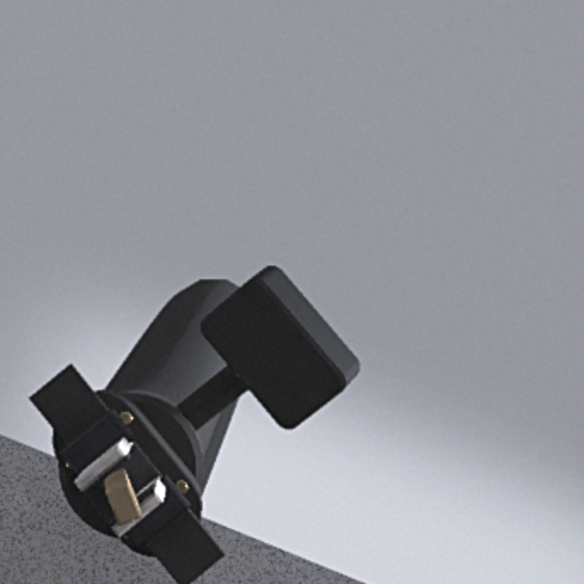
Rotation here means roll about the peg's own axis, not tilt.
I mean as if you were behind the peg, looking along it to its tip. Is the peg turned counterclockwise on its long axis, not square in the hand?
Yes

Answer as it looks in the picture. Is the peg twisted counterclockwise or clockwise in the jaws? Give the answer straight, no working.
Clockwise
